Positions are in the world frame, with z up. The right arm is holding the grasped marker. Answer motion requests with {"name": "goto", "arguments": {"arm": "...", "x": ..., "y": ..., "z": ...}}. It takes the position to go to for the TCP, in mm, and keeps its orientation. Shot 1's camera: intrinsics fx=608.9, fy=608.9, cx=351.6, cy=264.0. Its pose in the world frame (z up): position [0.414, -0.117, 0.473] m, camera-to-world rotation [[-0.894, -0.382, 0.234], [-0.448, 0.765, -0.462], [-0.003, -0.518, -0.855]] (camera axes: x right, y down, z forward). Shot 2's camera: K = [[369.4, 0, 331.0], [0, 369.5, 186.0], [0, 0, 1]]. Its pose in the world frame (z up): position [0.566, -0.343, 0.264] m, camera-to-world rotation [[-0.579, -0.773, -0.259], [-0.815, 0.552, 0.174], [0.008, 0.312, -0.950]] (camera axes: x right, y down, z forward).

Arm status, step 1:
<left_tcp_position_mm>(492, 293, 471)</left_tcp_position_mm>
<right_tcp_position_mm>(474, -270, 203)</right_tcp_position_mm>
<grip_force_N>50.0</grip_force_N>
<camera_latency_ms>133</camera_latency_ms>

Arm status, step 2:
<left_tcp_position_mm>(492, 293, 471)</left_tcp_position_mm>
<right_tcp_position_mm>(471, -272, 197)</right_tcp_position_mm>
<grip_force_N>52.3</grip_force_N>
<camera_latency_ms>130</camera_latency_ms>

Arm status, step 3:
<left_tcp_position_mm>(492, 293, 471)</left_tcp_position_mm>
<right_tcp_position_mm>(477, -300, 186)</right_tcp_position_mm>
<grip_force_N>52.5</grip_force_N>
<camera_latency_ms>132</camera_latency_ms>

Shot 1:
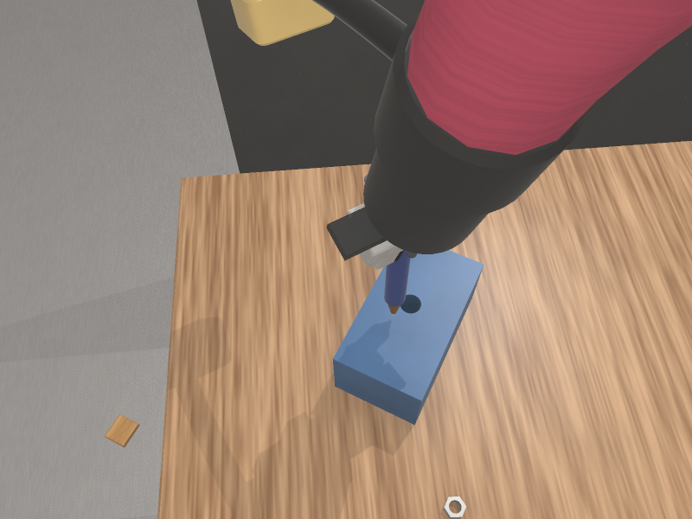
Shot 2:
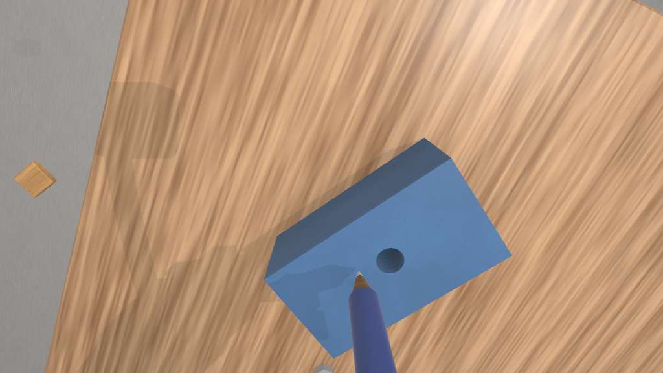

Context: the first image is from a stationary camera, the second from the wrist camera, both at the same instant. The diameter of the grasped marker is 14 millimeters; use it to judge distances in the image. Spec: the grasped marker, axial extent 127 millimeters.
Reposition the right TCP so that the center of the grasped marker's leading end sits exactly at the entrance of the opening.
{"name": "goto", "arguments": {"arm": "right", "x": 471, "y": -316, "z": 181}}

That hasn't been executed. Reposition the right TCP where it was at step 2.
{"name": "goto", "arguments": {"arm": "right", "x": 471, "y": -272, "z": 197}}

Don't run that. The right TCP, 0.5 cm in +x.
{"name": "goto", "arguments": {"arm": "right", "x": 482, "y": -300, "z": 186}}
